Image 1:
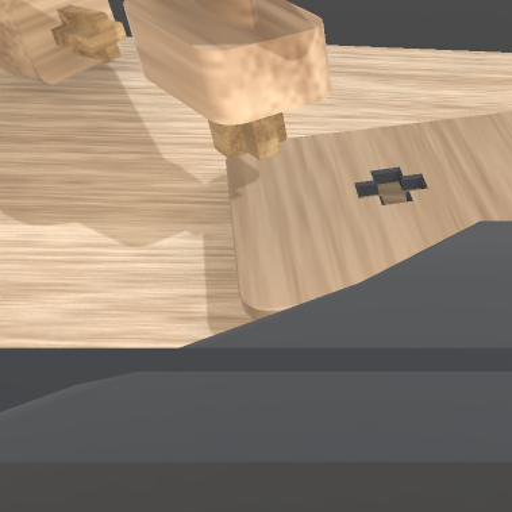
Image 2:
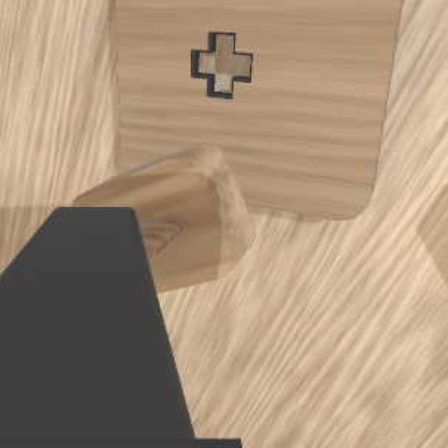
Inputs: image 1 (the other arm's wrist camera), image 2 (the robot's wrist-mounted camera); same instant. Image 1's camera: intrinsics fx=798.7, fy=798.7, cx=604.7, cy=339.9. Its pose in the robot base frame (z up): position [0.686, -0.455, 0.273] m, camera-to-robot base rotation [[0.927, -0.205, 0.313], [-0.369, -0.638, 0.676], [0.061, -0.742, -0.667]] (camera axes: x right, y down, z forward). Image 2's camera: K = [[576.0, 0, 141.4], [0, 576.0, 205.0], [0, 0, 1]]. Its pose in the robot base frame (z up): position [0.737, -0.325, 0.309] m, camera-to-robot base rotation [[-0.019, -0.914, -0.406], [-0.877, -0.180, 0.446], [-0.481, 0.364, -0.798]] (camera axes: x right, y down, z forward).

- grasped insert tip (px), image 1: (252, 145)
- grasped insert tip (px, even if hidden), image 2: (201, 192)

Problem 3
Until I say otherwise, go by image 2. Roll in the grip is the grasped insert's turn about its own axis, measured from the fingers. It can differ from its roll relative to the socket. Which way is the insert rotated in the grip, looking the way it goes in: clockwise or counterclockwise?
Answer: counterclockwise

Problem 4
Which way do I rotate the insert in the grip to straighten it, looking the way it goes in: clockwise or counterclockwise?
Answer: clockwise
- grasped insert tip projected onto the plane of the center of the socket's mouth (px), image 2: (224, 172)
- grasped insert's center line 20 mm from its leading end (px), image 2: (167, 219)

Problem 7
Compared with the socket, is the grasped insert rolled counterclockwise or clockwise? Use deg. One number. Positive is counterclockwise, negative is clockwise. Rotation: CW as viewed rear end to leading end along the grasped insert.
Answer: 27.8

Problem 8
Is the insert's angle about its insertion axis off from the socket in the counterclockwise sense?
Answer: Yes.
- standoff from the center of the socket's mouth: 17 mm
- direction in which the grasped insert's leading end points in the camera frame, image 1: [-0.09, 0.75, 0.65]
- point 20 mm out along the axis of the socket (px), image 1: (381, 114)

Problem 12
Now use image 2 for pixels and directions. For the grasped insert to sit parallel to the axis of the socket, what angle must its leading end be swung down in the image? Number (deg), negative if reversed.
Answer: -2.1

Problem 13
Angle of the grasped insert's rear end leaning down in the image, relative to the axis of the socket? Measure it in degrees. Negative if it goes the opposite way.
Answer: -2.1
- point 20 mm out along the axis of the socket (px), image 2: (190, 79)
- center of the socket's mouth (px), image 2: (220, 65)

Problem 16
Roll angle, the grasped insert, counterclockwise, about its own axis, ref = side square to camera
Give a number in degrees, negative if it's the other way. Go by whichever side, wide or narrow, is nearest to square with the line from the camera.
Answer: -16.5
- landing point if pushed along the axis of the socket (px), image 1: (268, 208)
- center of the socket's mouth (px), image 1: (391, 185)

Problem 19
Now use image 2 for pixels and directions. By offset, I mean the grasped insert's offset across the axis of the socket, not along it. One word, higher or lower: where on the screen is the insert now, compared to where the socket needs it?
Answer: lower
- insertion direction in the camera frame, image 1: [-0.06, 0.74, 0.67]
